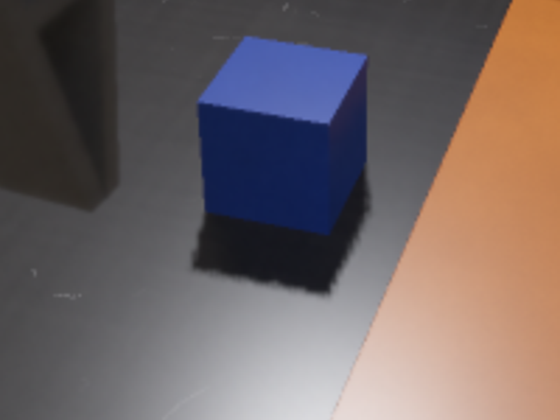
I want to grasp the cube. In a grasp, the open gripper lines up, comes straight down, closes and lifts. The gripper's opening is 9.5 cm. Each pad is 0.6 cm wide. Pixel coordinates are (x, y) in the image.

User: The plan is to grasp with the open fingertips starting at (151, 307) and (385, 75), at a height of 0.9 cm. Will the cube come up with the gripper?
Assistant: Yes.
